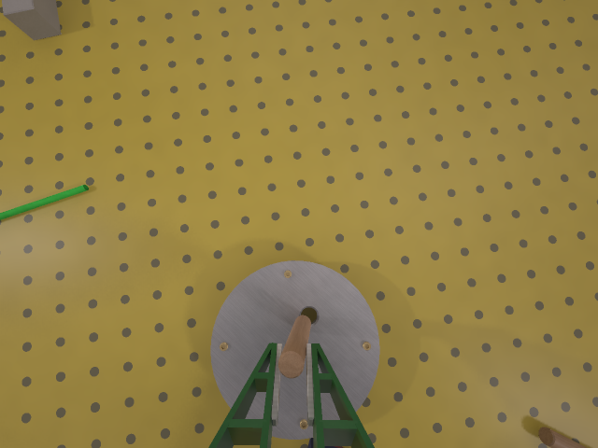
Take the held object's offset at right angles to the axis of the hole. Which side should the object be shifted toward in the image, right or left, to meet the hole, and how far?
Right, 4 mm

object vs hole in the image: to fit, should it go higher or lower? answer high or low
high

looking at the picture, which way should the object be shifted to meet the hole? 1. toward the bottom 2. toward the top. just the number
2

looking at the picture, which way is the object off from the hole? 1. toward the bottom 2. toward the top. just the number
1

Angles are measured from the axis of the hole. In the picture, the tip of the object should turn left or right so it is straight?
left

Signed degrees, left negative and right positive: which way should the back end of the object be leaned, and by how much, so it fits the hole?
+7°
